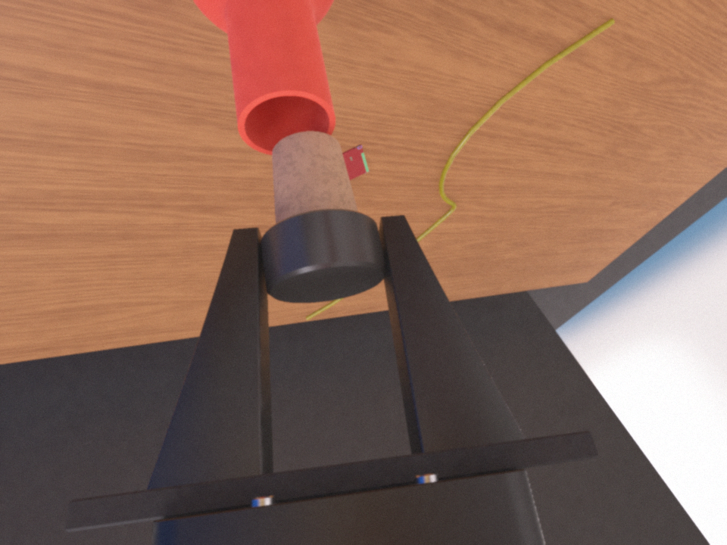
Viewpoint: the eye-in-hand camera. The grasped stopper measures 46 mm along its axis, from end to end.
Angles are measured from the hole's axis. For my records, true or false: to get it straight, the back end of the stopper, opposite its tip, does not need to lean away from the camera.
True
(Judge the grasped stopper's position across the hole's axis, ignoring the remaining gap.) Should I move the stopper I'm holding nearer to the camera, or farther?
I should move it nearer.
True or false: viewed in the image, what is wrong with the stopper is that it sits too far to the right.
True
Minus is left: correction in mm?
-4.5 mm
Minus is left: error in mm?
4.5 mm
